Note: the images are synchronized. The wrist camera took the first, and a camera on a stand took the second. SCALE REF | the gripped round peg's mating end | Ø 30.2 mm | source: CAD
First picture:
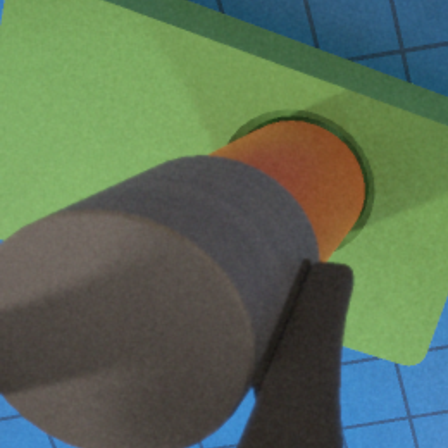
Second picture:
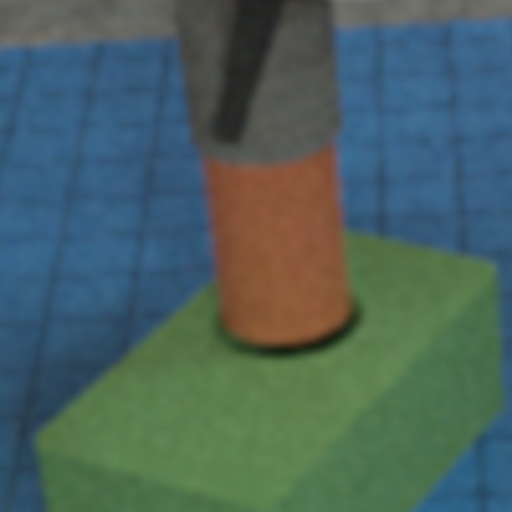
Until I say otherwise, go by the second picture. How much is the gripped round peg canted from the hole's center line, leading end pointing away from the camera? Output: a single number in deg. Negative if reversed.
0
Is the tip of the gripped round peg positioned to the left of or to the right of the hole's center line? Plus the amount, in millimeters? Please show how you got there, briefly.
Leading end at x=285, y=308, hole at x=287, y=317
Gap along the axis ≈ 1.9 mm
Pushed straight in, it lands at x=286, y=315
Its miss has a component of 0.5 px to the left
Scale that way ≈ 4.3 px/mm
Offset = 0.5 / 4.3 = 0.1 mm
=> left, 0.1 mm
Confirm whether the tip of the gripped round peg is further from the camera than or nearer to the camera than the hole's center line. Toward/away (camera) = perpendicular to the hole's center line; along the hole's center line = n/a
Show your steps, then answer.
The second picture: leading end at x=285, y=308, hole at x=287, y=317
The first picture: leading end at x=297, y=186, hole at x=297, y=186
Let g be the gap along the axis, d the offset away from the second picture's camera, and s the offset to the right in the second picture
s ≈ -0.1 mm
In the second picture it looks 2.0 mm out along the axis: 0.85 g + 0.52 d = 2.0
In the first picture it looks 0.0 mm out along the axis: 0.38 g - 0.83 d + 0.41 s = 0.0
Solving: g = 1.9 mm, d = 0.8 mm
=> further
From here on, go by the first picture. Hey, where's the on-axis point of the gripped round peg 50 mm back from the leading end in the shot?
x=208, y=261
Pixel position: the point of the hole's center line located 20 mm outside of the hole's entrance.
x=268, y=210
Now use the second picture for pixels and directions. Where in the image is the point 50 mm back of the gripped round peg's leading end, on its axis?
x=265, y=118
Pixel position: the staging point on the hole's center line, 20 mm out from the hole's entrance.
x=279, y=243
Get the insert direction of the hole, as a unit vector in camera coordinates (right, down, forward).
[0.04, 0.85, 0.52]
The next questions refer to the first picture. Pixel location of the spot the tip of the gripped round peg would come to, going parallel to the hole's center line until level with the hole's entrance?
x=300, y=184
